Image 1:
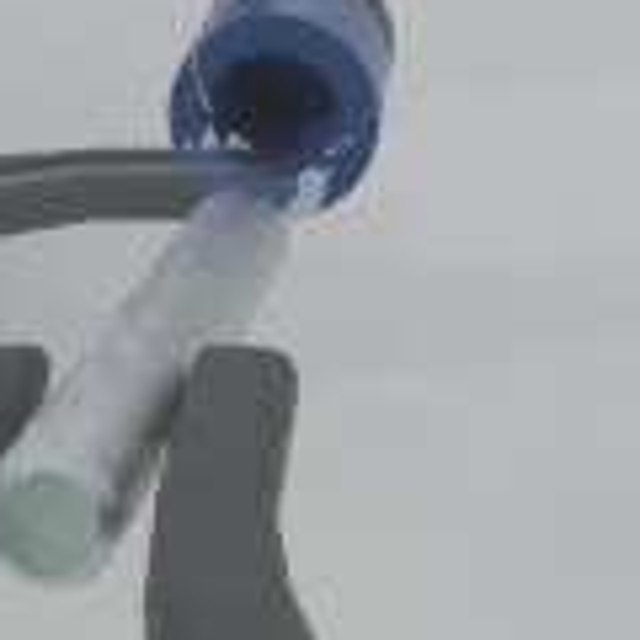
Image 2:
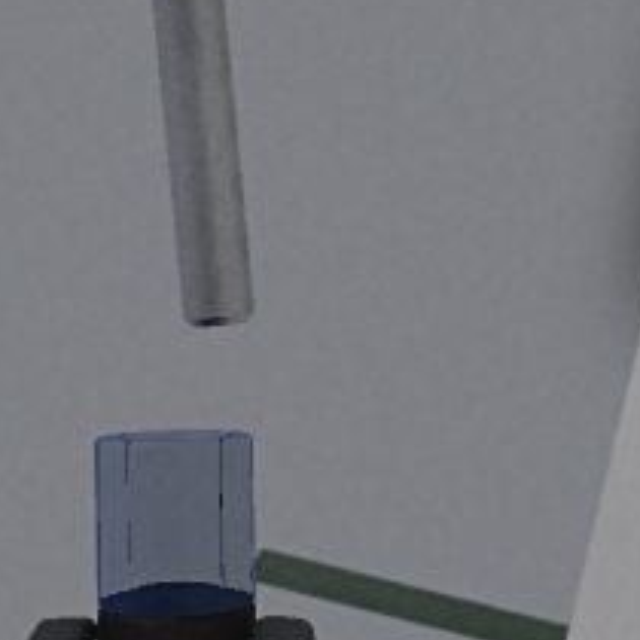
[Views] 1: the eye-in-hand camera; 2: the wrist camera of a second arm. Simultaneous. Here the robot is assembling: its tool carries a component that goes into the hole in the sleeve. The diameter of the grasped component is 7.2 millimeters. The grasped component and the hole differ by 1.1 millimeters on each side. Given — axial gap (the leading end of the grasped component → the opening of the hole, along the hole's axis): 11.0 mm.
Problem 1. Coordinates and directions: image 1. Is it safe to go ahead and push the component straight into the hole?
No. Swing the component's tail end 5° right and 2° away from the camera, pivoting on its tip. Shift the component 5.4 mm toward the camera. Then push it straight in.
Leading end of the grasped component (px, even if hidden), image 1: (239, 236)
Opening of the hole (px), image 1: (272, 119)
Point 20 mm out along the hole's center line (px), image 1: (243, 203)
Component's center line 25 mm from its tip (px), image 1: (165, 345)
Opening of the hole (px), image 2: (173, 435)
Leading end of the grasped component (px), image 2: (220, 324)
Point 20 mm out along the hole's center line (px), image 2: (169, 236)
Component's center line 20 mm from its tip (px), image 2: (200, 122)
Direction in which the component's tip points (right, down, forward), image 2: [0.10, 1.00, 0.01]
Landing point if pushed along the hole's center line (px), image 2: (222, 436)
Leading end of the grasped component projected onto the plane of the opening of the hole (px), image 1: (255, 188)
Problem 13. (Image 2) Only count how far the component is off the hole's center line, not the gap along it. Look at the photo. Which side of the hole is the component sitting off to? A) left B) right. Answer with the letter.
B
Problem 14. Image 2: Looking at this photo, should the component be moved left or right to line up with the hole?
It should be moved left.
